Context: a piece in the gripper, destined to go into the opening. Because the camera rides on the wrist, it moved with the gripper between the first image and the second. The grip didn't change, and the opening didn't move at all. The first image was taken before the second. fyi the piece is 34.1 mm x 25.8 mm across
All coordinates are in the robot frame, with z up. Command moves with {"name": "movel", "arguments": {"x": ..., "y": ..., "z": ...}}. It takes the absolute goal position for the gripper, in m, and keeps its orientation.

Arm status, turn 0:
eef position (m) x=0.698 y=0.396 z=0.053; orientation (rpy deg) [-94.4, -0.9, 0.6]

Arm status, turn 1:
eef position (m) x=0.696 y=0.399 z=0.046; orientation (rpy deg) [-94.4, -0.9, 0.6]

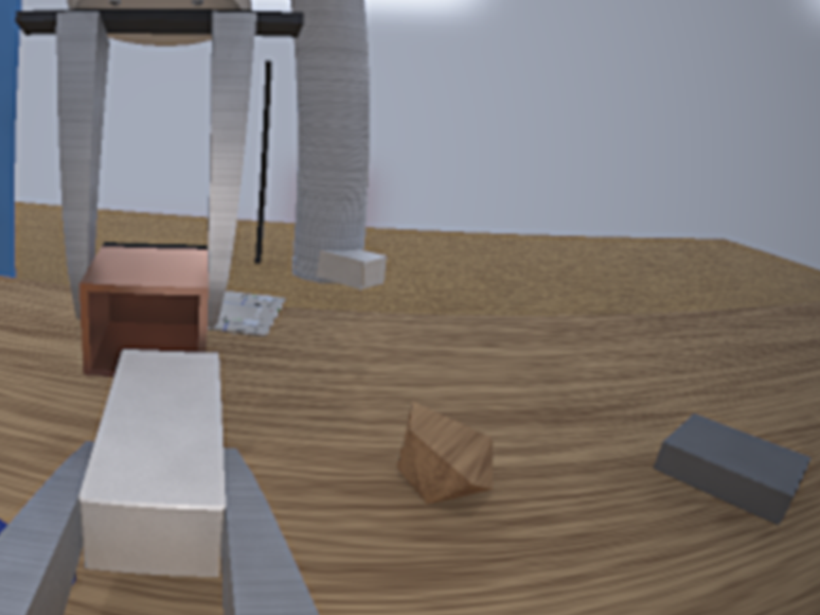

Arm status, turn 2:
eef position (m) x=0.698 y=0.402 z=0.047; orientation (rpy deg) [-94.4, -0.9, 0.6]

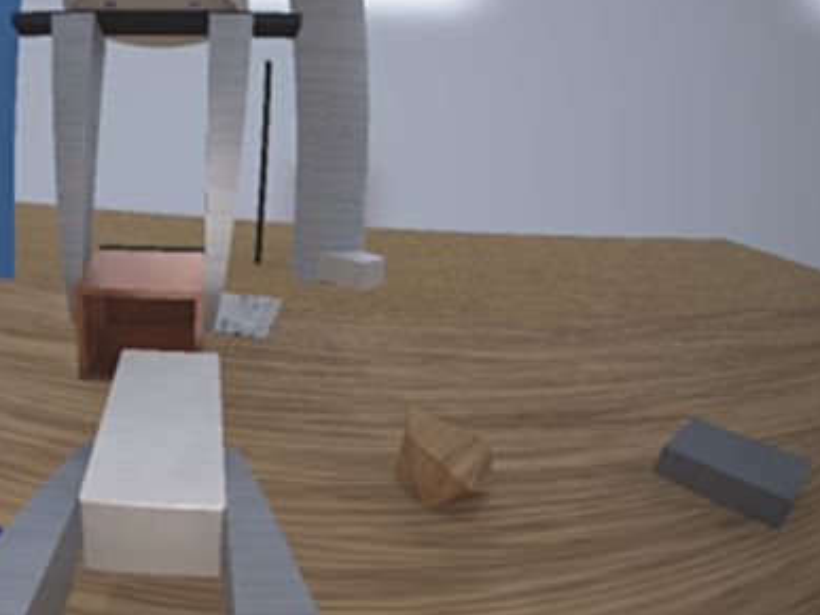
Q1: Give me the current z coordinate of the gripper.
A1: 0.047
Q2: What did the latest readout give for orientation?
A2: [-94.4, -0.9, 0.6]
